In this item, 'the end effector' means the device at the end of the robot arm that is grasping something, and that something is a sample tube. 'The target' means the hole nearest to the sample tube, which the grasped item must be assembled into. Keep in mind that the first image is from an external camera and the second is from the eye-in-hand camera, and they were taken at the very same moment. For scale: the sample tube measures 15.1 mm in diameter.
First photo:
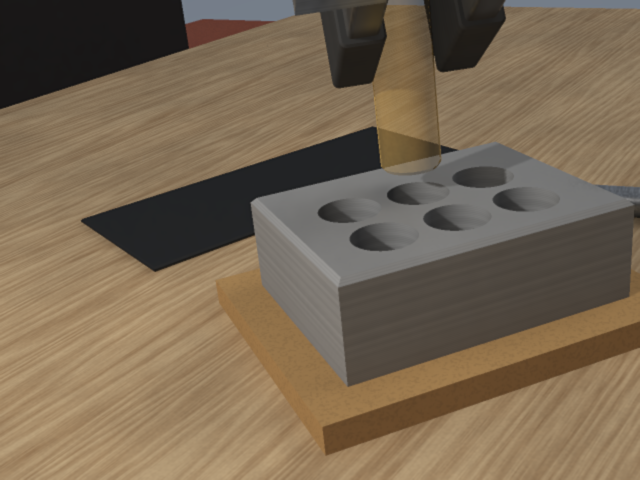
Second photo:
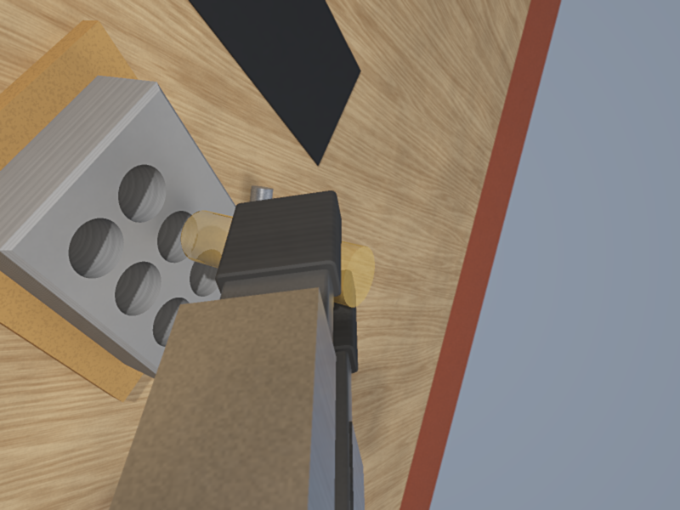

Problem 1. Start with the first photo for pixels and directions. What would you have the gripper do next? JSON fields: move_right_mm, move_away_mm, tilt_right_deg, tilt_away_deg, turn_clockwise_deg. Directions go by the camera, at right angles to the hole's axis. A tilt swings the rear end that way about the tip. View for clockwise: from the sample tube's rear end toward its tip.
{"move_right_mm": 1.3, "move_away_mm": -1.8, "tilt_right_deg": 2, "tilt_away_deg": 0, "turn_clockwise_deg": 0}
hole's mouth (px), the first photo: (418,193)
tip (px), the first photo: (411,165)
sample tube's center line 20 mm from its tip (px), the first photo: (404,87)
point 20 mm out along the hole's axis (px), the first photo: (413,115)
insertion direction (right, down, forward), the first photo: [0.10, 0.91, 0.41]
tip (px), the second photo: (198,235)
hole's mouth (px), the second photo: (178,237)
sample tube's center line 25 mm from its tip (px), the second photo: (265,252)
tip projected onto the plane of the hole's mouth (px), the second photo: (182,230)
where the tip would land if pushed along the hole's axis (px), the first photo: (412,190)
